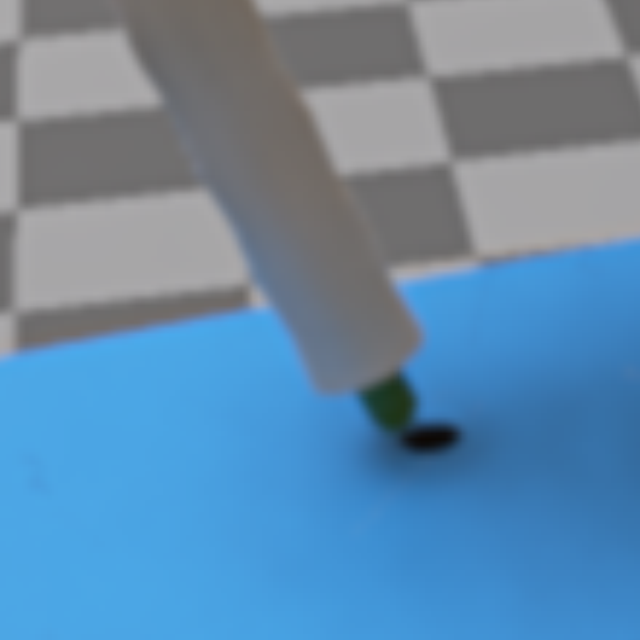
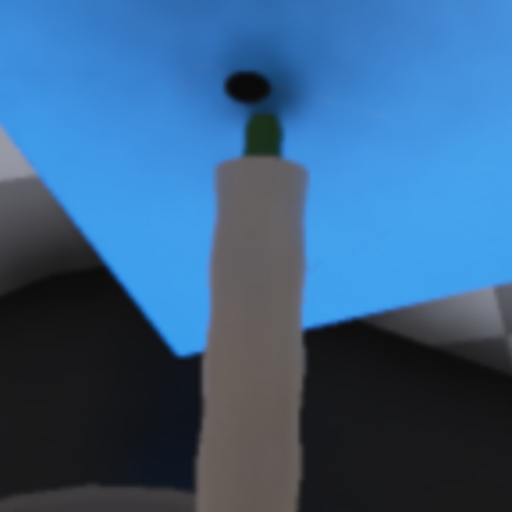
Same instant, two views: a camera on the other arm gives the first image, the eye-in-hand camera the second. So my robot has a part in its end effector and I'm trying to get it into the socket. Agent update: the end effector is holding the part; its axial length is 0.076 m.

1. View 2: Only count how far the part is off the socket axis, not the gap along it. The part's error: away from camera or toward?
Away from the camera.

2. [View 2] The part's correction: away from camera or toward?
Toward the camera.

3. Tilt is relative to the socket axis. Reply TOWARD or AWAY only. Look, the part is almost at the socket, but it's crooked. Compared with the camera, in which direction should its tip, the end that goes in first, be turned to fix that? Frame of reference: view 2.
AWAY

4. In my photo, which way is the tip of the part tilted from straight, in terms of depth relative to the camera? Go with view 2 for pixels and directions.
Toward the camera

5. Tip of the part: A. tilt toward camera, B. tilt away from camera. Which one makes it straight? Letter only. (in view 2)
B

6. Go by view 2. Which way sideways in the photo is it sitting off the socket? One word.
right

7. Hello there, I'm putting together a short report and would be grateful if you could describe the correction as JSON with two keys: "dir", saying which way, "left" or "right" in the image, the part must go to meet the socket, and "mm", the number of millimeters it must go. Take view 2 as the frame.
{"dir": "left", "mm": 1.7}

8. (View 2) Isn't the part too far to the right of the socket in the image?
Yes
